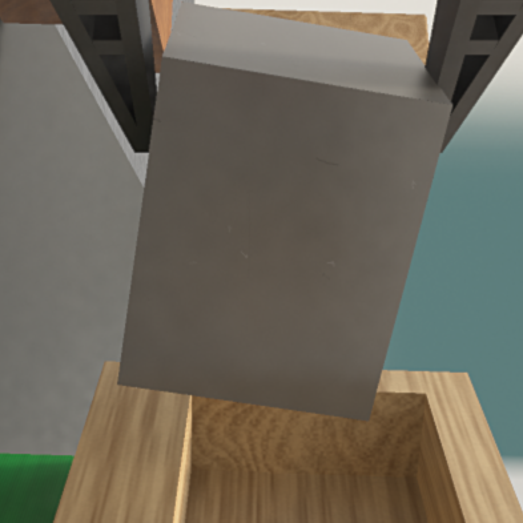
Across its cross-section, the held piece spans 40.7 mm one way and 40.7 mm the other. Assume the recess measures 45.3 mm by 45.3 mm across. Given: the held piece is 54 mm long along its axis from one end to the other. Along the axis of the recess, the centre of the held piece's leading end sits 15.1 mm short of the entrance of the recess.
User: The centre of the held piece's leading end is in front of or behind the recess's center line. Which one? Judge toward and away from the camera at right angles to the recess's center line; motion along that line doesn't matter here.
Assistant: behind
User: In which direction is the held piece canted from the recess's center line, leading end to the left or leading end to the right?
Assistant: left
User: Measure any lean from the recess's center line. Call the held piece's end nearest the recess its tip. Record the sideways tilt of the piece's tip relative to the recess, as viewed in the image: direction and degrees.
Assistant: Left, 8°
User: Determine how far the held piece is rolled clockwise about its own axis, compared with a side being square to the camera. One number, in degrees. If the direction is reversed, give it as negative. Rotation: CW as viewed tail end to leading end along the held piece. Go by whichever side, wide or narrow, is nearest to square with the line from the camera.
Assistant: -5
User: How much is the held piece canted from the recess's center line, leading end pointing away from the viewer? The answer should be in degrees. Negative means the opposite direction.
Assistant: 2
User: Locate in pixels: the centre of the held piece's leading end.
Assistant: (244,337)
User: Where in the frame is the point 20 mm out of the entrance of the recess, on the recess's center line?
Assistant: (321,356)
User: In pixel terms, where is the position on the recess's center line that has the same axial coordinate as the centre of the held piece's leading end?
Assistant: (319,382)
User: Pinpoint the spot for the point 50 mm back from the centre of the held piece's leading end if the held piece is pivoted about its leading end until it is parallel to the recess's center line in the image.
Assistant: (252,61)
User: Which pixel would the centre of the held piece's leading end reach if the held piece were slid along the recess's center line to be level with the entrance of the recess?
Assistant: (242,409)
